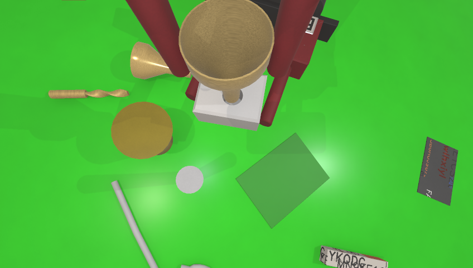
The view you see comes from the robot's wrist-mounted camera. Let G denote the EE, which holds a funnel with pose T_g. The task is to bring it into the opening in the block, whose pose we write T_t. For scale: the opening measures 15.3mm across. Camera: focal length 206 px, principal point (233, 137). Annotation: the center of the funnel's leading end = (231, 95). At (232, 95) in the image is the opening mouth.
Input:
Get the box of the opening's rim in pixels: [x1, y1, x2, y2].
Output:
[222, 85, 242, 105]

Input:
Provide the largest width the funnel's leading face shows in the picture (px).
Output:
16

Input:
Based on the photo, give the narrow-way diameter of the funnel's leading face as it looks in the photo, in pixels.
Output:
15

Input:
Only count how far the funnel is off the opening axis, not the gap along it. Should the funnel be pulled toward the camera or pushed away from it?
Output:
pushed

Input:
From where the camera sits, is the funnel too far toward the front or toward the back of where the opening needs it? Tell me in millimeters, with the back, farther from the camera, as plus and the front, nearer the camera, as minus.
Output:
-2 mm

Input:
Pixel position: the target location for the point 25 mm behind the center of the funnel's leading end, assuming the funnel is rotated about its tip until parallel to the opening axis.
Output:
(230, 79)

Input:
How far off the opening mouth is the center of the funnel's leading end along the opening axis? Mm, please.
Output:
4 mm

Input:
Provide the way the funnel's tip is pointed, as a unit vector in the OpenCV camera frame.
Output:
[0.03, 0.20, 0.98]

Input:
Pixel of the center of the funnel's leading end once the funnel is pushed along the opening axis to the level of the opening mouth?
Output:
(231, 97)

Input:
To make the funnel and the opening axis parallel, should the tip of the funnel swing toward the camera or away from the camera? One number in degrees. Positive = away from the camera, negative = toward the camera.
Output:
0
